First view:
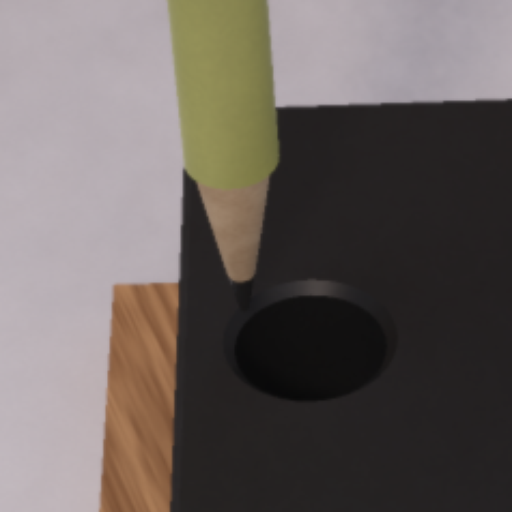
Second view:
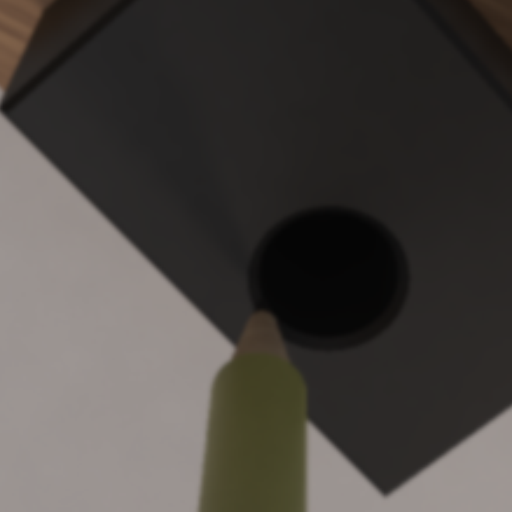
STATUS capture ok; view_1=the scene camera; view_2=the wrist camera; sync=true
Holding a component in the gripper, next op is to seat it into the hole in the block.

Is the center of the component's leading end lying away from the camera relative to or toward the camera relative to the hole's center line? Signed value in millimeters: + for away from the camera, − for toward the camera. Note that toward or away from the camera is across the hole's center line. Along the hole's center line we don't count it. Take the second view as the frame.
+1.7

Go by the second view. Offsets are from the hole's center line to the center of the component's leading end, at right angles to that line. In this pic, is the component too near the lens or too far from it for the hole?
Too far

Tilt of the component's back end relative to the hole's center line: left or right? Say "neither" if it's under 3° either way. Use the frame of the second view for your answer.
neither

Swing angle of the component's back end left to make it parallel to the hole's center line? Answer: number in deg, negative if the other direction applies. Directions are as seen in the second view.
-1

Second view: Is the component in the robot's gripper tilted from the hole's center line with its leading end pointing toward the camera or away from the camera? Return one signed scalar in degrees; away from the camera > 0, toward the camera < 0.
0
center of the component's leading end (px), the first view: (244, 308)
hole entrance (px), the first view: (310, 339)
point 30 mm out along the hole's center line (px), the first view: (299, 127)
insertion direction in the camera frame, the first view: [0.06, 0.70, 0.71]
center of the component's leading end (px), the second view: (263, 301)
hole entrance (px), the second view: (328, 279)
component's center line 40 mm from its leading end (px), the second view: (253, 499)
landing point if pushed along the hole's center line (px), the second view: (263, 295)
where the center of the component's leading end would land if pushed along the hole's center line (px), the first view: (245, 319)
